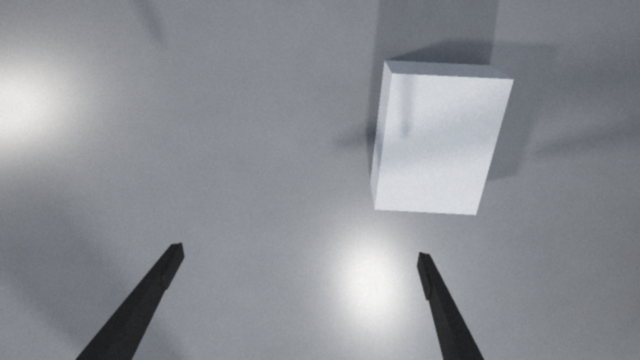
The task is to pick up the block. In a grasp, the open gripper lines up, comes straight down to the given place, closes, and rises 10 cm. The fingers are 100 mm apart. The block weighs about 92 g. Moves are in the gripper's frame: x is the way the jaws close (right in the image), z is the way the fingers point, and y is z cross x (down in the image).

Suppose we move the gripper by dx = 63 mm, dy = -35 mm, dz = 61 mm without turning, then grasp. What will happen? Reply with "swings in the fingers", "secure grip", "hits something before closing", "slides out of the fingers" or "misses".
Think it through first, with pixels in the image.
Open fingertips: (333, 128) and (527, 134)
Their height above the table: 6 mm
Way in: clear.
The fingers overlap it by 23 mm from their tips.
Width at the pads: 51 mm
Once gripped, the pads press on it head-on.
Weight: about 92 g
Center of mass: (431, 138), 1 mm horizontally from the middle of where it's gripped
The pads can hold that.
Answer: secure grip
